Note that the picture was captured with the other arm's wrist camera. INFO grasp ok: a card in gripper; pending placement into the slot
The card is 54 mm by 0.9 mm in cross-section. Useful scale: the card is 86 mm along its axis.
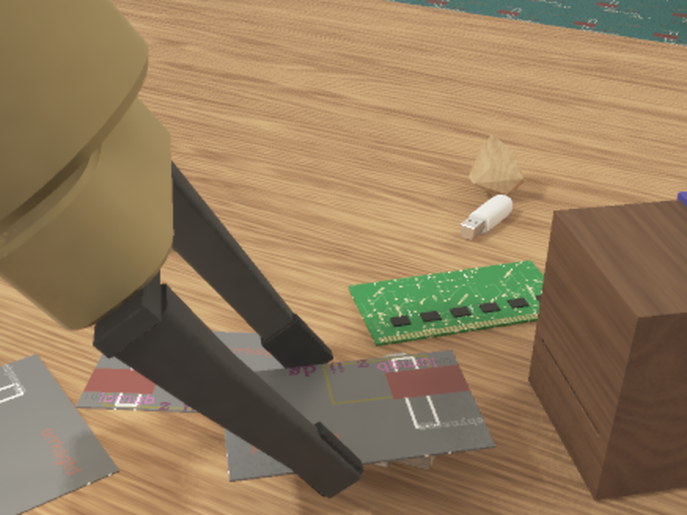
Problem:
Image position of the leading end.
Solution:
(472, 395)

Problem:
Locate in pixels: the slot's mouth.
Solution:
(567, 384)

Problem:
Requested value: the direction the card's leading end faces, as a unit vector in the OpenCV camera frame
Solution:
[0.98, -0.11, 0.16]

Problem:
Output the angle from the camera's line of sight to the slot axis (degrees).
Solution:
68°

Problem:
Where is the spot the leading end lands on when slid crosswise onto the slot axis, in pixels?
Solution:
(472, 395)

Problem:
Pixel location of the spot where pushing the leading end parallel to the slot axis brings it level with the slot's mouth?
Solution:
(568, 383)

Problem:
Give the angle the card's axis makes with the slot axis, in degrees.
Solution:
0°

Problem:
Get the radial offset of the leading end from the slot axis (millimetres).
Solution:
0 mm
